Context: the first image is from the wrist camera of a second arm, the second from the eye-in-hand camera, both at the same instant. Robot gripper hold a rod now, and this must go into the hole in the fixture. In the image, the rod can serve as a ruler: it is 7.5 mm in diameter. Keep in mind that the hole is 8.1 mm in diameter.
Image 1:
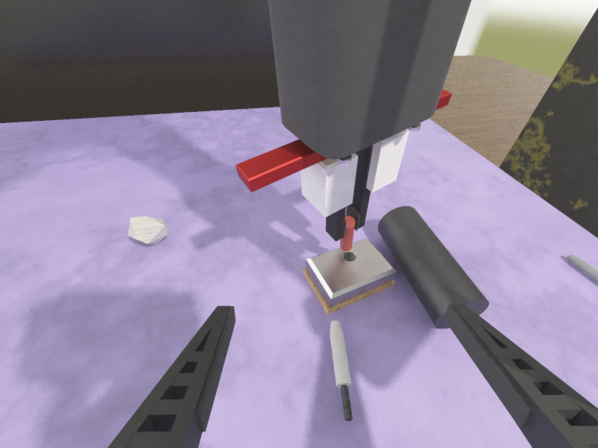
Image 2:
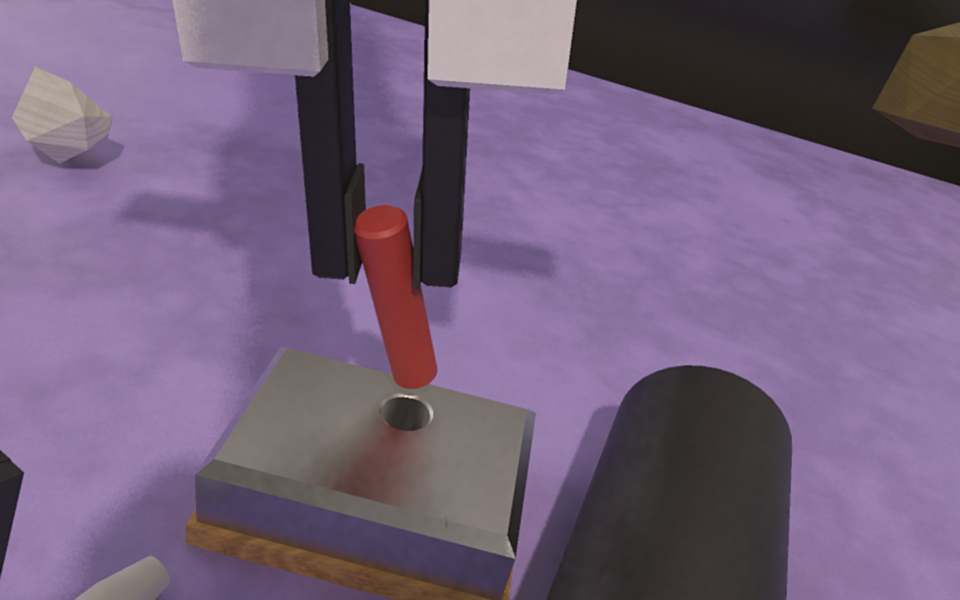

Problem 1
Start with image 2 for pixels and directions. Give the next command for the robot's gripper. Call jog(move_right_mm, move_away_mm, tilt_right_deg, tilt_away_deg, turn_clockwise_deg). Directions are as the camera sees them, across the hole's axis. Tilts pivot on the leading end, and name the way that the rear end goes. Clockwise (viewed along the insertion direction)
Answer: jog(-0.4, -4.7, 16, 10, 0)
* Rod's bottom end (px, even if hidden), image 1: (346, 246)
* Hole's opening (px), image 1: (349, 256)
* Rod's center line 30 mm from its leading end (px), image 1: (347, 223)
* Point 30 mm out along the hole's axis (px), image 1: (357, 221)
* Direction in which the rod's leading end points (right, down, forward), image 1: [0.11, 0.50, 0.86]
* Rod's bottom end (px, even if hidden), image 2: (415, 374)
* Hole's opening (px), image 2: (406, 411)
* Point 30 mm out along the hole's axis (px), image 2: (434, 256)
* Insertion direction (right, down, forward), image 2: [-0.19, 0.82, 0.54]
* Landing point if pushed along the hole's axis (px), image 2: (412, 393)
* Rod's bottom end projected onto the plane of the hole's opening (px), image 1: (345, 250)
